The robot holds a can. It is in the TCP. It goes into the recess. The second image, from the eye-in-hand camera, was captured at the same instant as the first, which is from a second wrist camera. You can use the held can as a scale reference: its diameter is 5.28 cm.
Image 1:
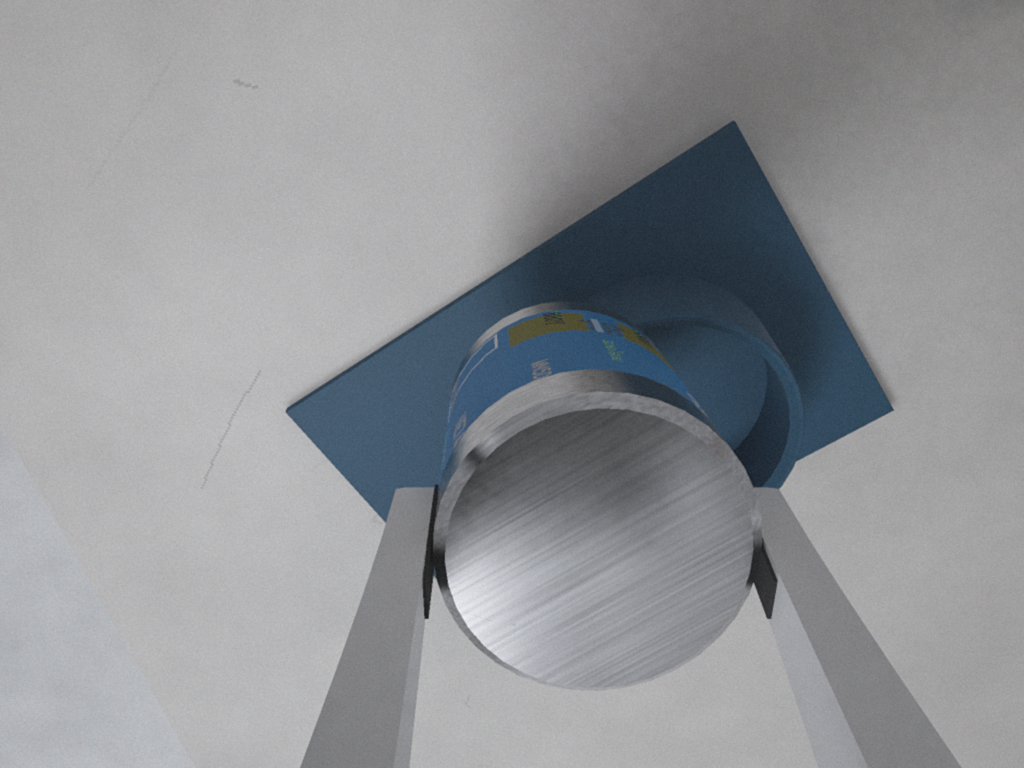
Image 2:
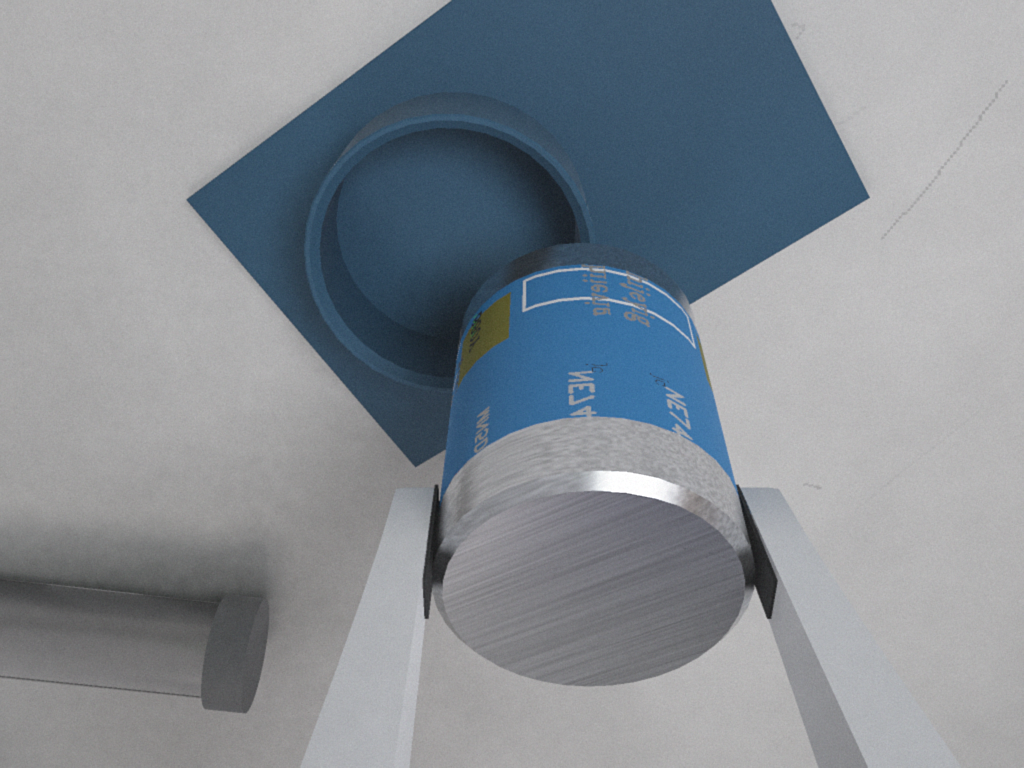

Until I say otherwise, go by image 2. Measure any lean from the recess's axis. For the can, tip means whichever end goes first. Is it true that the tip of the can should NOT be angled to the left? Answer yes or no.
no
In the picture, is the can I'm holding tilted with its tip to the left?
No
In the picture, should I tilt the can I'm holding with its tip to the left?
Yes
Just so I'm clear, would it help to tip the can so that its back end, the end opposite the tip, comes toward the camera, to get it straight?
Yes
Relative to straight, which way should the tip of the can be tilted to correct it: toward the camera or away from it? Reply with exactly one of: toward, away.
away
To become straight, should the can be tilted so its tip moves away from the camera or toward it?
It should be tilted so its tip moves away from the camera.
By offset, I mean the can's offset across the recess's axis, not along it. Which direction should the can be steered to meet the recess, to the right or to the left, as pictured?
It should be steered to the left.
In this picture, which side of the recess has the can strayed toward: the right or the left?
It has strayed toward the right.
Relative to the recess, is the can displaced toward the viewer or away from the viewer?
Away from the viewer
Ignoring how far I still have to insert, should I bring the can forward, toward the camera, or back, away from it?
I should bring it forward.
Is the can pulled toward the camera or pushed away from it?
pushed
